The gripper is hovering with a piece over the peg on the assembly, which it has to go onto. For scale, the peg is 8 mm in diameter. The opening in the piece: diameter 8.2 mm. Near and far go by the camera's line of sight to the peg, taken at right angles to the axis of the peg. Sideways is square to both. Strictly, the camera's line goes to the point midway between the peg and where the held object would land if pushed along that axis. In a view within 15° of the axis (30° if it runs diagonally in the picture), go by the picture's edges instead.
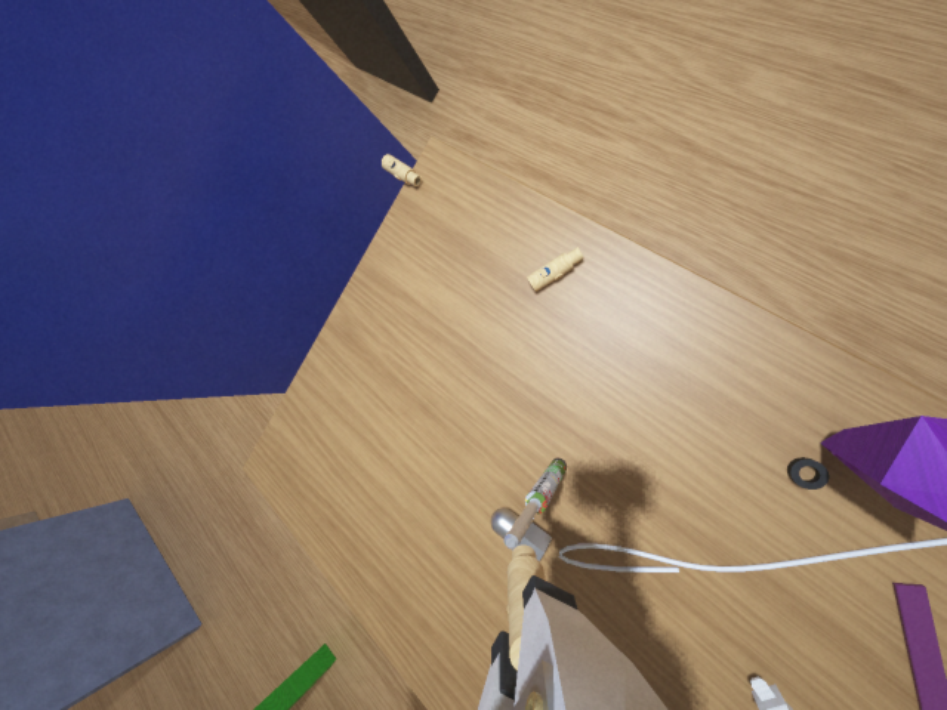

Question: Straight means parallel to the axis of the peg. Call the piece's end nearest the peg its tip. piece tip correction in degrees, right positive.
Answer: 20
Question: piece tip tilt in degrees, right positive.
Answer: -20
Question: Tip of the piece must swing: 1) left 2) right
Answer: 2
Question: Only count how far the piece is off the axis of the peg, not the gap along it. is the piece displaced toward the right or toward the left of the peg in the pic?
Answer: toward the right
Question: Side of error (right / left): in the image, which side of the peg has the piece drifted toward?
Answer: Right
